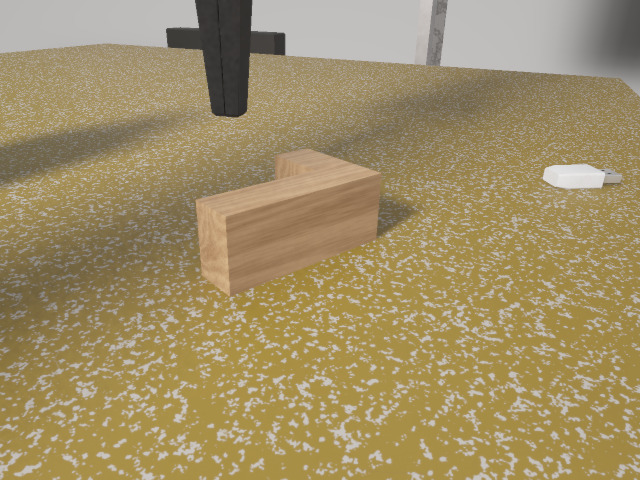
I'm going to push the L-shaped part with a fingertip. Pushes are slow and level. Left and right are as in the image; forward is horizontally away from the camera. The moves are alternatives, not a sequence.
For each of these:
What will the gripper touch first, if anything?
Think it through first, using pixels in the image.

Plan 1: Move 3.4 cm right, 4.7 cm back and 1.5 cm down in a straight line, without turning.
Path of the gripper's tip: (229, 115) to (297, 178)
Height above the table: 3.8 cm to 2.3 cm
After 3.8 cm, a finger hits the L-shaped part at (277, 156).
Answer: The L-shaped part

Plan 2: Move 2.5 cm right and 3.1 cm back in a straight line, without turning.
Path of the gripper's tip: (229, 115) to (275, 132)
Height above the table: 3.8 cm to 3.8 cm
Nothing is in the way.
Answer: Nothing

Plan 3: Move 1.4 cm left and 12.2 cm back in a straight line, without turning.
Path of the gripper's tip: (229, 115) to (101, 210)
Height above the table: 3.8 cm to 3.8 cm
Nothing is in the way.
Answer: Nothing
